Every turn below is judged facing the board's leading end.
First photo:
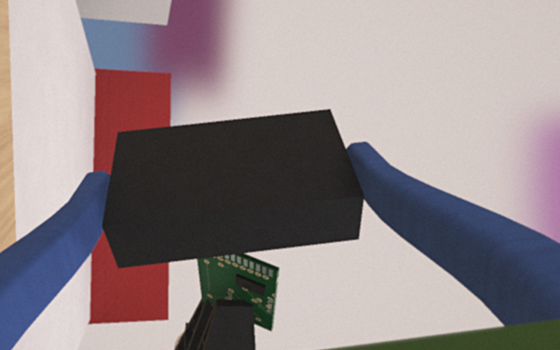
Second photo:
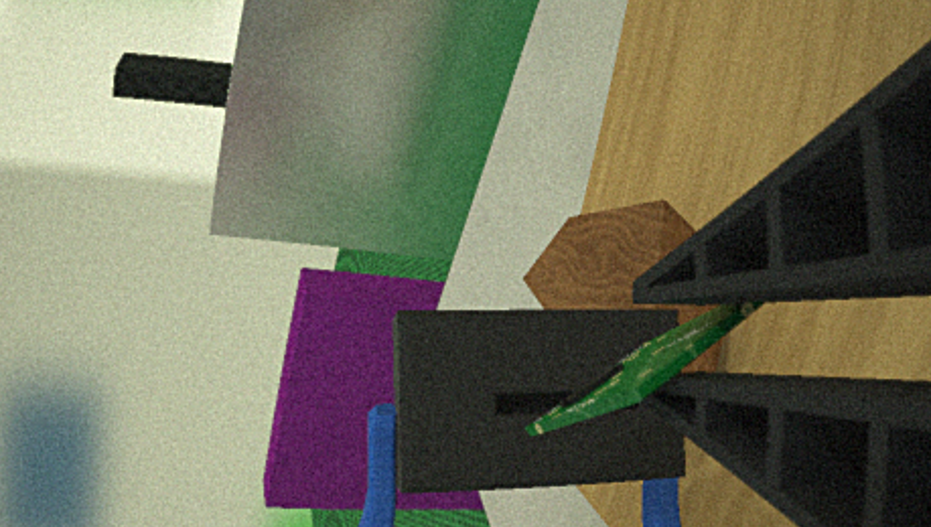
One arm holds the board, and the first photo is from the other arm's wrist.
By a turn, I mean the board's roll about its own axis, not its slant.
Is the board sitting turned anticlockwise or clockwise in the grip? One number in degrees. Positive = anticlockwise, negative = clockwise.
-31

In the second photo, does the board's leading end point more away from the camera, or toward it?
away
